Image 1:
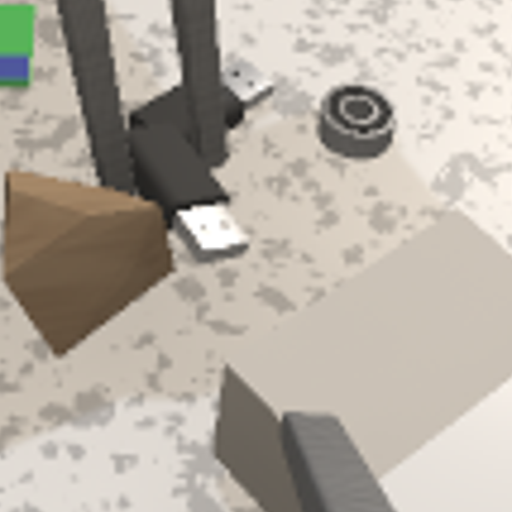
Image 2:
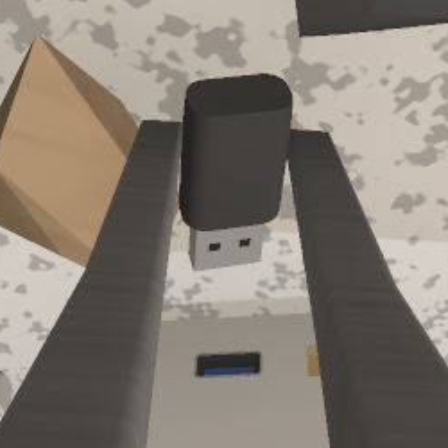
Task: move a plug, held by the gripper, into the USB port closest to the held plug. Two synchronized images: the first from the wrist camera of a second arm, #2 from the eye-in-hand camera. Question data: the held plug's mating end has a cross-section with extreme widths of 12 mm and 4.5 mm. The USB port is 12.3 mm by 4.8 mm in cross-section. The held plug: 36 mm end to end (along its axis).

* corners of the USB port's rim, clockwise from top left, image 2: (197, 355), (259, 352), (259, 373), (196, 376)
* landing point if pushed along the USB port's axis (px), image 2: (241, 365)
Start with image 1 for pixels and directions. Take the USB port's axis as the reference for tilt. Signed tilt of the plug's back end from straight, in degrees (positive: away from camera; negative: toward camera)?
+5.0°
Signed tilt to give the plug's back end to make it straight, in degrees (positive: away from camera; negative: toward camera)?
-5.0°
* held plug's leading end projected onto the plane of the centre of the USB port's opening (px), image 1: (323, 350)
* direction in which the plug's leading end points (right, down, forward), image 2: [-0.07, 0.79, 0.61]
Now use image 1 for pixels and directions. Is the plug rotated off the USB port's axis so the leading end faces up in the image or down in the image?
down
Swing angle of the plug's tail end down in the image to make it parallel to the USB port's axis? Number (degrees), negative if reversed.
+8.7
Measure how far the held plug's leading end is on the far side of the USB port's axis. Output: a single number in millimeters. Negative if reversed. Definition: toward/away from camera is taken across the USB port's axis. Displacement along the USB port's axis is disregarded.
+0.9
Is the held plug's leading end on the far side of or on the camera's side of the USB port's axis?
far side
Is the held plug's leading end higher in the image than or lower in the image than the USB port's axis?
higher
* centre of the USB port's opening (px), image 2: (228, 364)
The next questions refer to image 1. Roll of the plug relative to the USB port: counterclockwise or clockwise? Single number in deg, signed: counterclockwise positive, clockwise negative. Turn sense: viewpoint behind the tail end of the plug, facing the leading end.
+15.5
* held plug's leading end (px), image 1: (225, 253)
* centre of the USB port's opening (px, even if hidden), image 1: (313, 358)
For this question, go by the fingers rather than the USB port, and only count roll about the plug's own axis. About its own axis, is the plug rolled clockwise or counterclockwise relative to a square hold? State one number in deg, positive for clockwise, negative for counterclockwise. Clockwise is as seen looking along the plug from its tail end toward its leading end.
-15.5
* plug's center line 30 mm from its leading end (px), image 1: (157, 159)
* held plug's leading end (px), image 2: (224, 258)
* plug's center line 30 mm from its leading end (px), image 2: (236, 126)
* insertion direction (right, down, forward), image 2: [0.10, 0.79, 0.60]
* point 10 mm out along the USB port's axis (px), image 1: (280, 325)
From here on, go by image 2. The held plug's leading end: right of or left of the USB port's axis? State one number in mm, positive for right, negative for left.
+2.5
